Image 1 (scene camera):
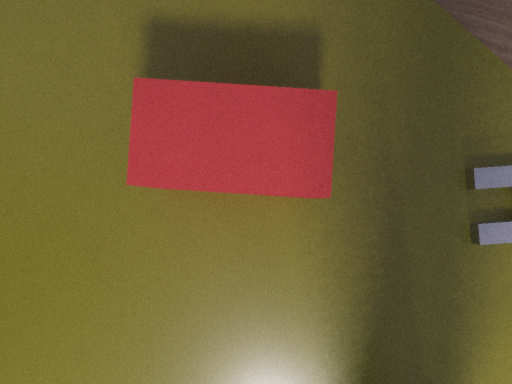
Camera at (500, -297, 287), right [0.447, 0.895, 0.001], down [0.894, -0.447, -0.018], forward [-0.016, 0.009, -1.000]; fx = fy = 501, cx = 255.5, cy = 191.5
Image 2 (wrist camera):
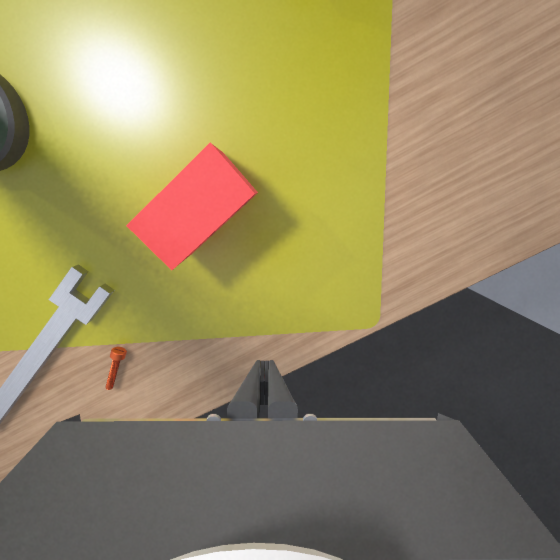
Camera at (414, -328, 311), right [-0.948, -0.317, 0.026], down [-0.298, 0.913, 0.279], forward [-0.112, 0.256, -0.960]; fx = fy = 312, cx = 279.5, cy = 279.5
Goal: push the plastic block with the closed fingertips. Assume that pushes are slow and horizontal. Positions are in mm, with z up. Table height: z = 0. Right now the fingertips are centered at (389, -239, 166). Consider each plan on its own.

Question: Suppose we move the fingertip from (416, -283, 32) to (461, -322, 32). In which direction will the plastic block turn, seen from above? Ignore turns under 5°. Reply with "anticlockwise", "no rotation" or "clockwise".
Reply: anticlockwise

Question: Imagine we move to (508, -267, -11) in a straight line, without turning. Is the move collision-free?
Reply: No.

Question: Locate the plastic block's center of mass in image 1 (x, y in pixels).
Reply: (235, 145)

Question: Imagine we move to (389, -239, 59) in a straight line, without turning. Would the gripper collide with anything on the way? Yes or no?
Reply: No
